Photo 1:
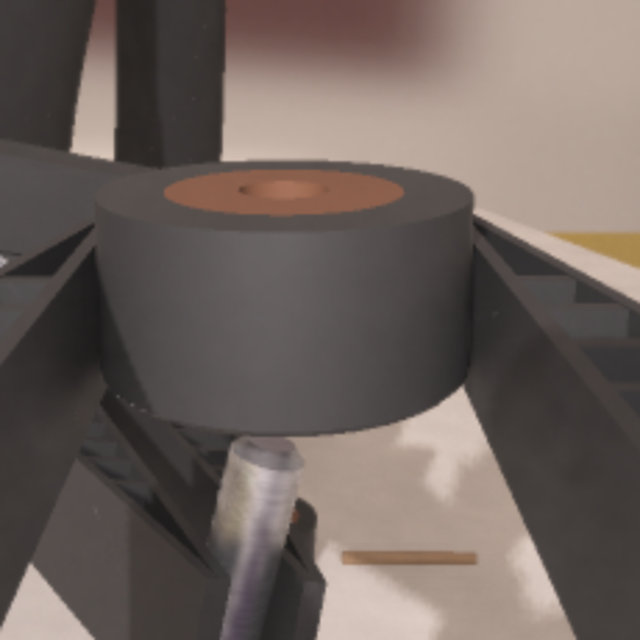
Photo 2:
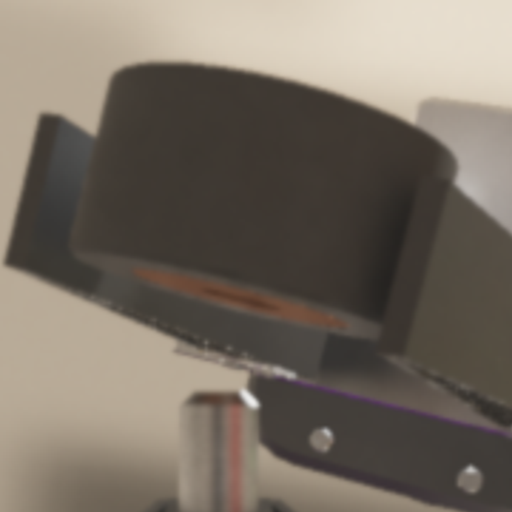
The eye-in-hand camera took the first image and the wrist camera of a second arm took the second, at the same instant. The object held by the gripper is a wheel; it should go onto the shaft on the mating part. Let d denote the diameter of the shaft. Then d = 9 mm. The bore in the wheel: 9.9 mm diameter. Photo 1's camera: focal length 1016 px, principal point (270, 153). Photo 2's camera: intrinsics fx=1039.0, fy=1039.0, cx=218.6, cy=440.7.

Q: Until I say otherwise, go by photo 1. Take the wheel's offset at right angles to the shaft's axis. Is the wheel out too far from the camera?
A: No
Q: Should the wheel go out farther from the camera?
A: Yes
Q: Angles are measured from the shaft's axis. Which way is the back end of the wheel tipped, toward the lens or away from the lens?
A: Toward the lens
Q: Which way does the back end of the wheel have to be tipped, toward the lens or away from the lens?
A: Away from the lens
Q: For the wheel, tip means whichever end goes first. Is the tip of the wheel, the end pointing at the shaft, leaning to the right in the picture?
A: Yes
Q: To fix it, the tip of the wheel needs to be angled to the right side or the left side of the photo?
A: It needs to be angled to the left side.
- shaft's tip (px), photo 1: (271, 441)
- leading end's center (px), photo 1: (284, 362)
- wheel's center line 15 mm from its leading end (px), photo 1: (283, 231)
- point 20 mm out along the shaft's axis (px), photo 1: (312, 278)
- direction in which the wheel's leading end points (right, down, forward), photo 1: [0.01, 0.99, 0.15]
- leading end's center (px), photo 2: (240, 299)
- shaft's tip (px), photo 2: (219, 391)
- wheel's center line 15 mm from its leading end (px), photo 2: (272, 172)
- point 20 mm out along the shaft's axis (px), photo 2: (219, 213)
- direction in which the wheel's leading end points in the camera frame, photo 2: [-0.25, 0.97, 0.06]
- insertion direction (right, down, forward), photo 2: [0.00, 1.00, 0.03]
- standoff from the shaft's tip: 10.7 mm
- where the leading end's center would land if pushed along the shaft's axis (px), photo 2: (239, 392)
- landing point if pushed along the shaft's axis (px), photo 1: (261, 452)
